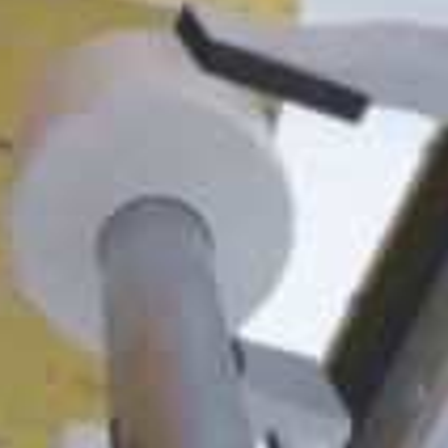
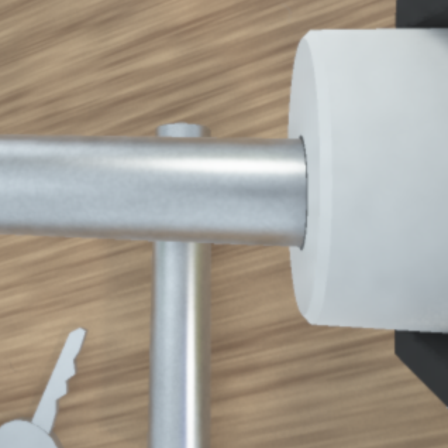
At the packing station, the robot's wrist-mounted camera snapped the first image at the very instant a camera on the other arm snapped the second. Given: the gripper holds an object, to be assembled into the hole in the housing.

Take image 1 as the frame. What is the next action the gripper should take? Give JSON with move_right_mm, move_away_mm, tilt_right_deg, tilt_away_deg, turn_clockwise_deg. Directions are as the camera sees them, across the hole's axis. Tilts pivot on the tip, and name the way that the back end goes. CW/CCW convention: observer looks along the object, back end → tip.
{"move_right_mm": 0.1, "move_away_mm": 0.0, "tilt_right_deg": 0, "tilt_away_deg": 0, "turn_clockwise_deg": 0}

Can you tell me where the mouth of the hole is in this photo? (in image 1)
(154, 250)

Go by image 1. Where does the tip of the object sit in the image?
(154, 251)

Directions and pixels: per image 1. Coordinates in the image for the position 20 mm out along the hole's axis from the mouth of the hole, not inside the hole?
(161, 300)

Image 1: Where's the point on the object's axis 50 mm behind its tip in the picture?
(174, 392)

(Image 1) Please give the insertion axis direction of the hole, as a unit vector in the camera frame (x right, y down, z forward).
[0.00, -0.37, 0.93]

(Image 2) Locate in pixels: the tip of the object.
(299, 192)

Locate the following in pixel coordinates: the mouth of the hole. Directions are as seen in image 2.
(300, 191)

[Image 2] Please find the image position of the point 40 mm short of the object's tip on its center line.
(63, 185)

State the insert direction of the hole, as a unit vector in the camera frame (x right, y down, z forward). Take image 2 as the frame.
[0.99, 0.01, -0.13]

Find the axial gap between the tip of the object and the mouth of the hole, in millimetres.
0.2 mm

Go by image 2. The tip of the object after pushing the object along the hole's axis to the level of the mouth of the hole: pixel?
(300, 192)

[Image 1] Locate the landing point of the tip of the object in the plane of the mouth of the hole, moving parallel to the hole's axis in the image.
(154, 250)

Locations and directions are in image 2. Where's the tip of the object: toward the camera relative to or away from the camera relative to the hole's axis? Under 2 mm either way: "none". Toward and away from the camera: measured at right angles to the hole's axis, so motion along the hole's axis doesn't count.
none
